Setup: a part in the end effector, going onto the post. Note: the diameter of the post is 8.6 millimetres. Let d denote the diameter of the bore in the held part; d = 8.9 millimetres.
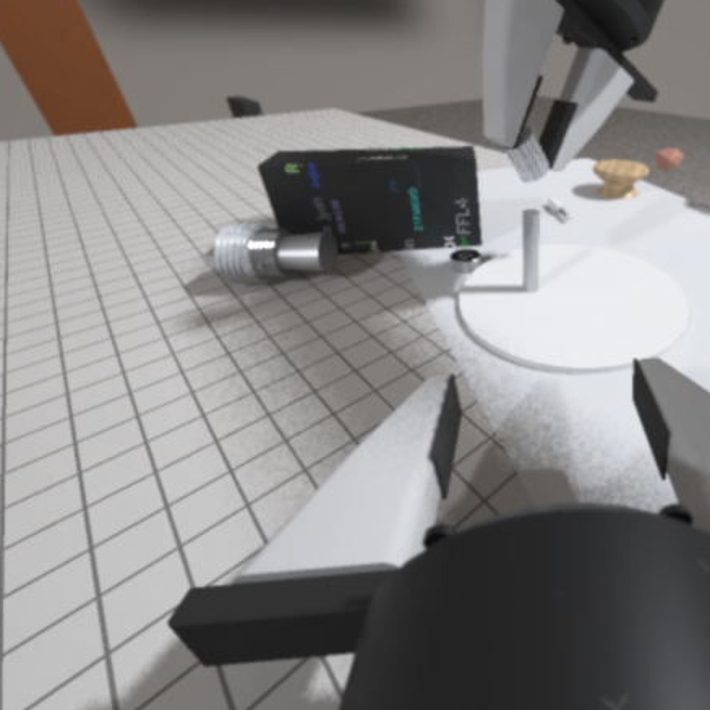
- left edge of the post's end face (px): (522, 212)
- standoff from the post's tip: 20.8 mm
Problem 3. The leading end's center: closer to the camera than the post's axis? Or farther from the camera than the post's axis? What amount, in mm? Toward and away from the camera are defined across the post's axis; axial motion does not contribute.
Hard to tell from this view: somewhere between 9.0 mm closer and 0.0 mm. I'd look again from closer, or from another side.
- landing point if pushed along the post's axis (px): (534, 214)
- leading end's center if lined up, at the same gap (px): (531, 169)
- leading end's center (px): (534, 171)
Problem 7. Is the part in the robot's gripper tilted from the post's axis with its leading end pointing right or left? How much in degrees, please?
right, 24 degrees
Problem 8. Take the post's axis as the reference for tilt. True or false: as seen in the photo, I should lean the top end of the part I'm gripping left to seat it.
False
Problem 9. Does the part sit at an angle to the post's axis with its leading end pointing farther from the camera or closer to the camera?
farther
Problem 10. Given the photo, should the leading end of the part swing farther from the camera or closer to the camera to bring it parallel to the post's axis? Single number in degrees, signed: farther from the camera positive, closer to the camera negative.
-22
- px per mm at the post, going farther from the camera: 0.7
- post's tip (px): (531, 212)
